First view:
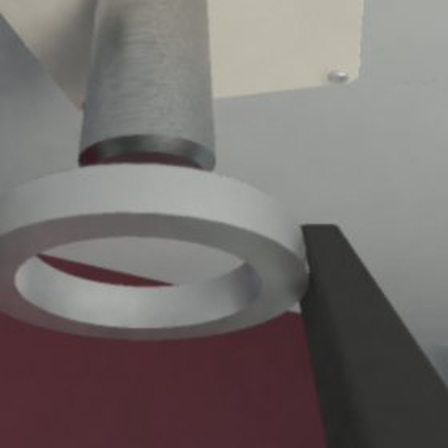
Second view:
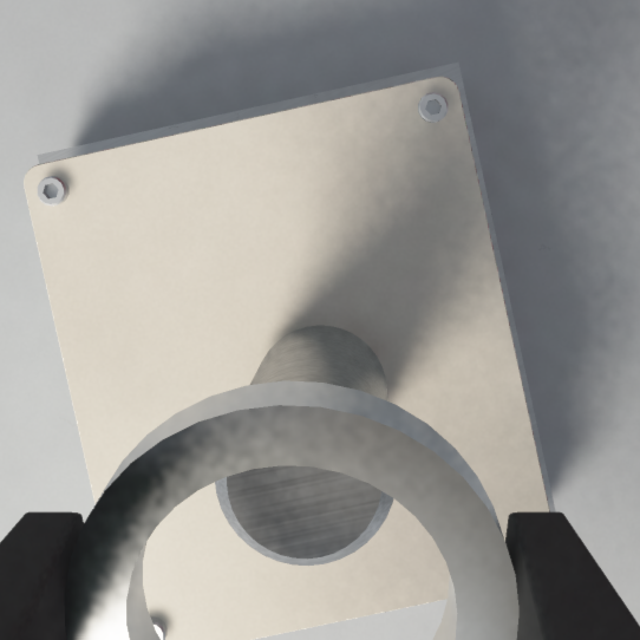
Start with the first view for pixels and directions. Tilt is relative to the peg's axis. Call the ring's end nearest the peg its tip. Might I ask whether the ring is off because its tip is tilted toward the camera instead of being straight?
No
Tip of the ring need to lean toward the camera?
Yes
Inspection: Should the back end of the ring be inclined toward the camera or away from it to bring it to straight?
The back end should be inclined 8° away from the camera.
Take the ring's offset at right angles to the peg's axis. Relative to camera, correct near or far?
Far
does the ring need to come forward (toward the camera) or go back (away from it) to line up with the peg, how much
back, 5.7 mm
